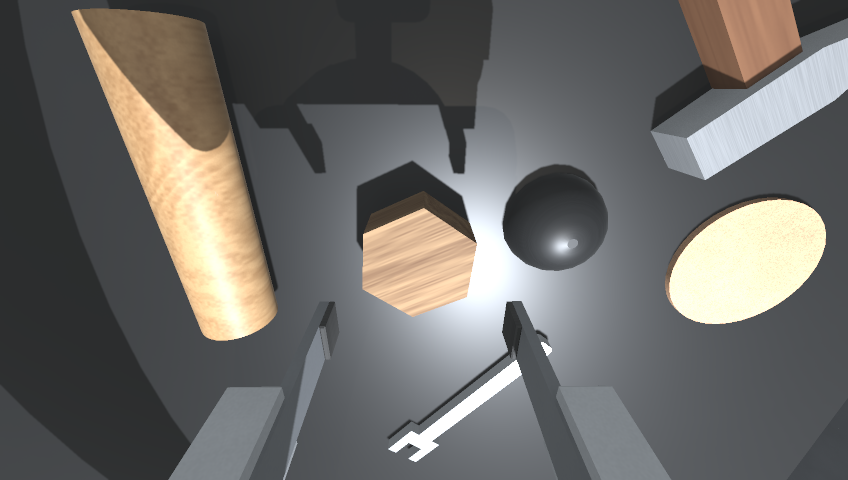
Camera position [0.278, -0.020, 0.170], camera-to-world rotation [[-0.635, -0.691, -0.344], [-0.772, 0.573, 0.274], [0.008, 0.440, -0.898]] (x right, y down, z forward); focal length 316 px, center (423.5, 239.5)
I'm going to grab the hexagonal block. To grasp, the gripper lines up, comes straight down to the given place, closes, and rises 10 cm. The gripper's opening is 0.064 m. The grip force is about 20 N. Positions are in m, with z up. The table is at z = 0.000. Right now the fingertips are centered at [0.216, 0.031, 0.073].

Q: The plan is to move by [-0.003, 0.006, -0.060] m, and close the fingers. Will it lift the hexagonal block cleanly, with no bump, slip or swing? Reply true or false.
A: true

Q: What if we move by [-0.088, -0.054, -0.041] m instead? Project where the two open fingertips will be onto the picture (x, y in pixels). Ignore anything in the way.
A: [539, 315] and [655, 314]

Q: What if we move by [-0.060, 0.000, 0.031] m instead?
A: [437, 472] and [613, 471]

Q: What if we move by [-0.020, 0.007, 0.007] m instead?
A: [357, 368] and [520, 368]

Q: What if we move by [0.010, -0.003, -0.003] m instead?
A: [324, 291] and [493, 291]
